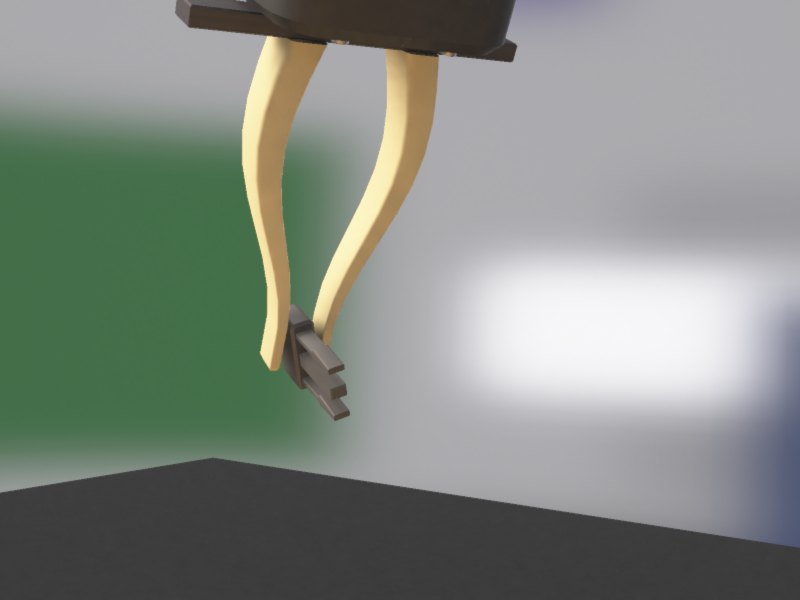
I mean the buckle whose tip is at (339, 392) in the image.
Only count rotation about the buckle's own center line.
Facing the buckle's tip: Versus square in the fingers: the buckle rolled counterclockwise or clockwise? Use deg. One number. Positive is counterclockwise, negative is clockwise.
+16
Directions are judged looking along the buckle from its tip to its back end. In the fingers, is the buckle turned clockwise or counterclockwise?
counterclockwise
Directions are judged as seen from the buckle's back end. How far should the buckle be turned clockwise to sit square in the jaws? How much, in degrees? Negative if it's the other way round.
-16
